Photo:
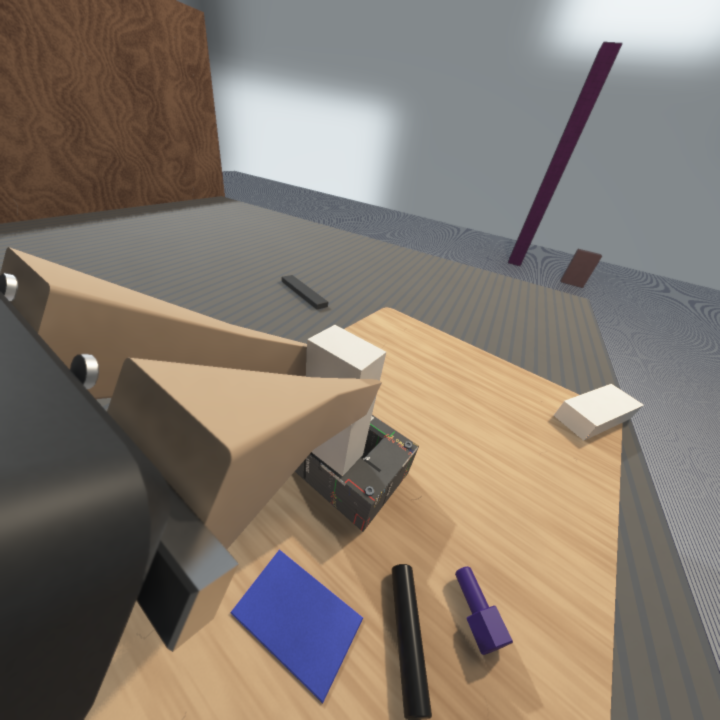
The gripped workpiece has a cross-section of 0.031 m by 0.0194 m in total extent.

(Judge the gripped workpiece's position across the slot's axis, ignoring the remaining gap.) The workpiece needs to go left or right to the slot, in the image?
Right
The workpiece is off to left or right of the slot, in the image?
Left
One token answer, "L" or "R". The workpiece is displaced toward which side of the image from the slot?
L
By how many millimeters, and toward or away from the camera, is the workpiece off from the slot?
18 mm toward the camera.
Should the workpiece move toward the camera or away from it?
away
